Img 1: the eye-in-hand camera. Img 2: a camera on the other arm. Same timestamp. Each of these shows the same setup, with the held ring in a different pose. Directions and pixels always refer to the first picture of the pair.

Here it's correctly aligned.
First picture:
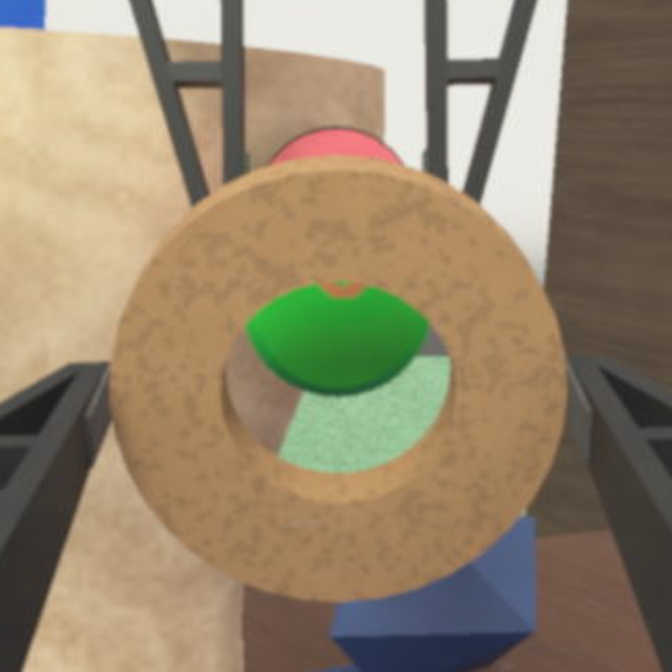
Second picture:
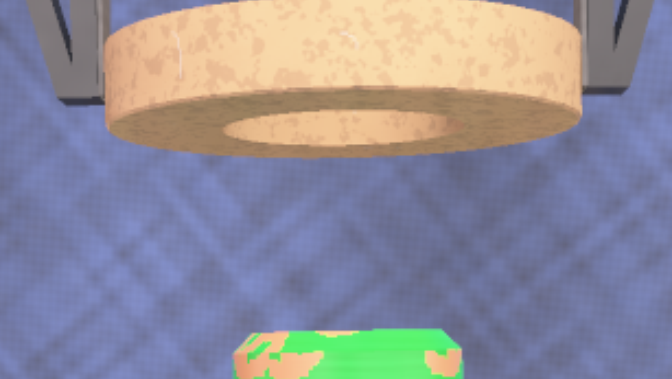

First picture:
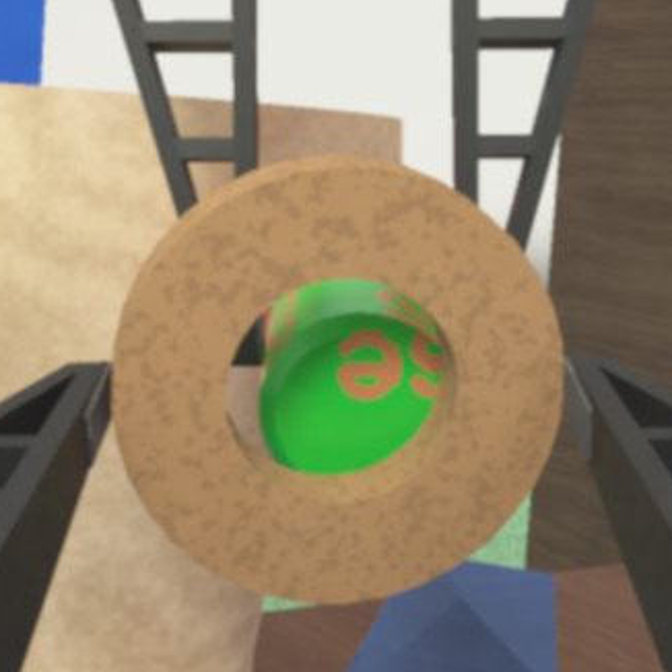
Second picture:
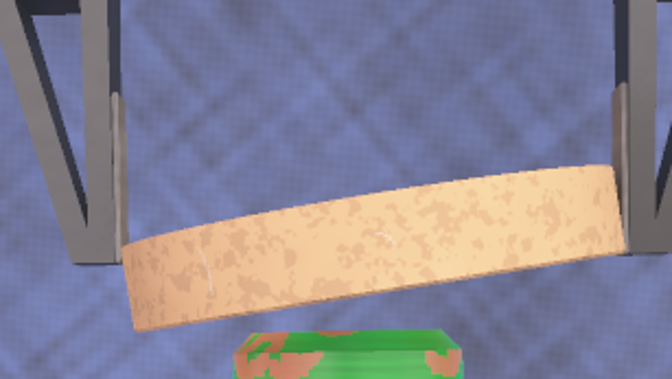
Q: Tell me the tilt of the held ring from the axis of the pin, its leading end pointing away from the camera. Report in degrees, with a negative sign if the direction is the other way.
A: +2

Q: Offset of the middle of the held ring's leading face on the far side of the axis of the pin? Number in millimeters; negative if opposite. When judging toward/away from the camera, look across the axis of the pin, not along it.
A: -6.9

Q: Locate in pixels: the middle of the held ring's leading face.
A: [332, 369]

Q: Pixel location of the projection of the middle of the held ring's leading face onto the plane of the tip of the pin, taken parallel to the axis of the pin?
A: [332, 359]

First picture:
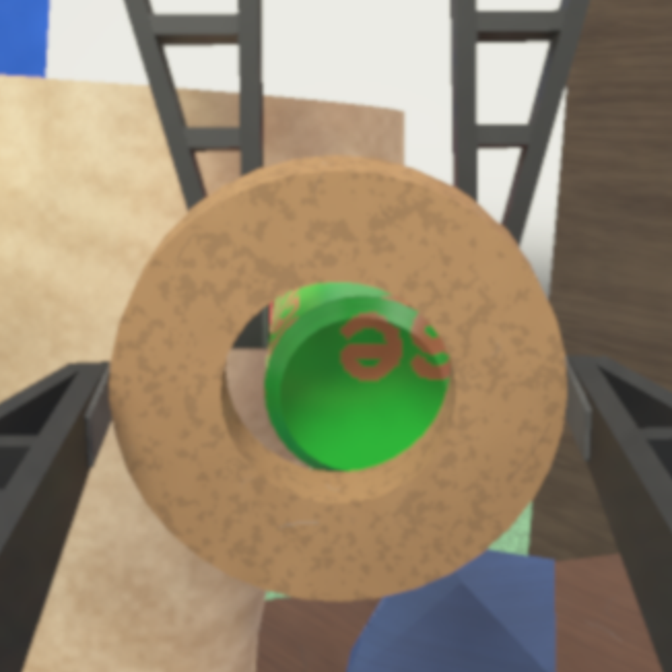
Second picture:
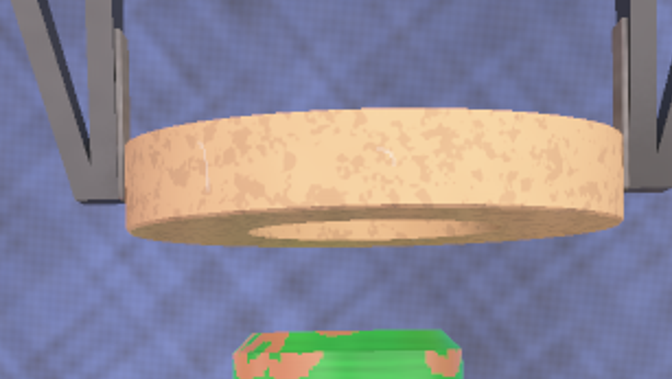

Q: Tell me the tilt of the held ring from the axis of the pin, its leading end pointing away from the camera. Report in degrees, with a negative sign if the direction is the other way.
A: 0

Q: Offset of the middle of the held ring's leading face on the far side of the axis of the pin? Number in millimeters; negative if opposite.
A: -7.0

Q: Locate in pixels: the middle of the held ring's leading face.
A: [338, 368]

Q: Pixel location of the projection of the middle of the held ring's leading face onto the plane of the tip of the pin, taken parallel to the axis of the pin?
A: [338, 340]

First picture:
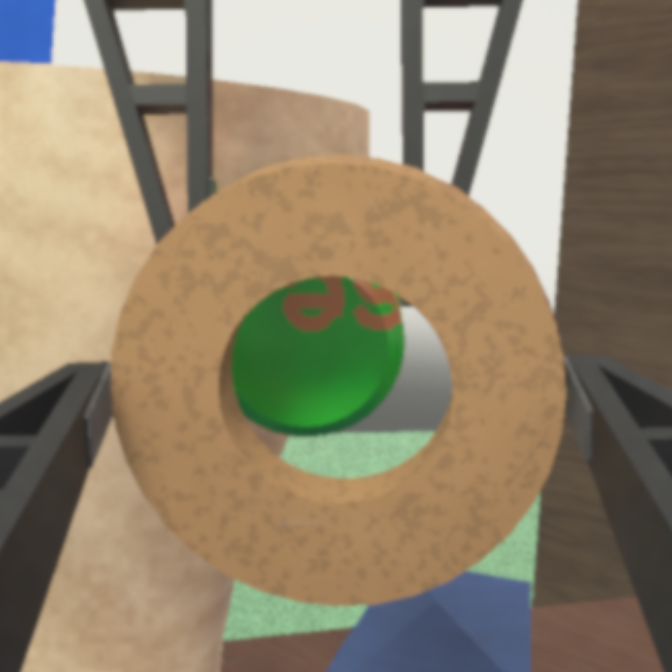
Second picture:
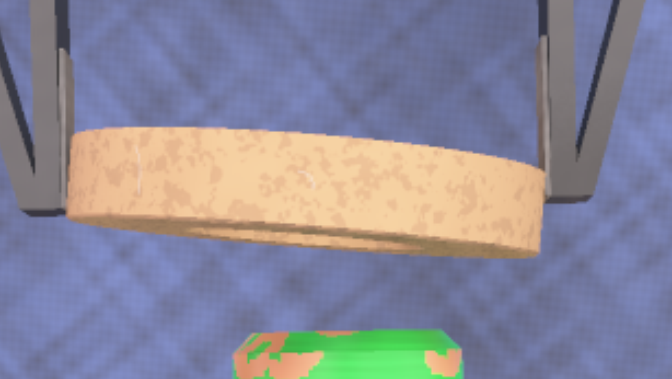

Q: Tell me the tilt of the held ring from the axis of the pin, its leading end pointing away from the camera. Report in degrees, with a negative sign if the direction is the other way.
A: +1

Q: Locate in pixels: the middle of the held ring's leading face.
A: [342, 371]

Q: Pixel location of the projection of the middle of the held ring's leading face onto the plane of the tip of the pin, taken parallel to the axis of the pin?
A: [342, 348]

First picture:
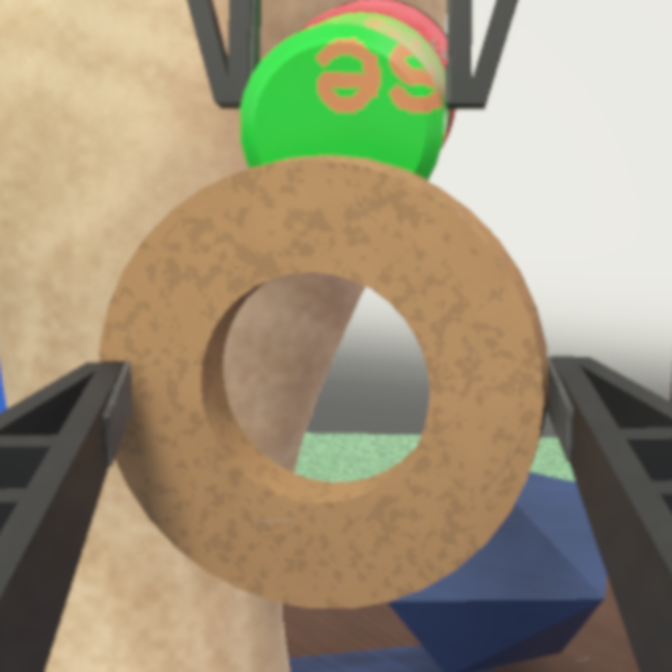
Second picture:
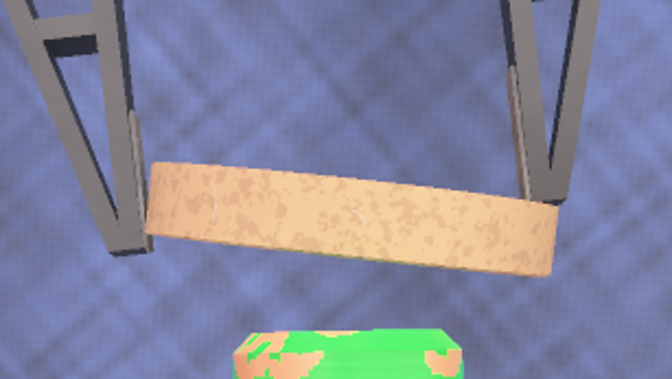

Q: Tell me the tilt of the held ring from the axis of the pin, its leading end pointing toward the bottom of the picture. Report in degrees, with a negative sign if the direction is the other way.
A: +4

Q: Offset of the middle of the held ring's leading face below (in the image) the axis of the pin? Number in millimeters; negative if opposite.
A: +25.7

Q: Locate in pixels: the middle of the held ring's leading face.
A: [330, 373]

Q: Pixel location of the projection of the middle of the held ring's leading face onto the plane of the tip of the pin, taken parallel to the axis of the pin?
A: [338, 350]
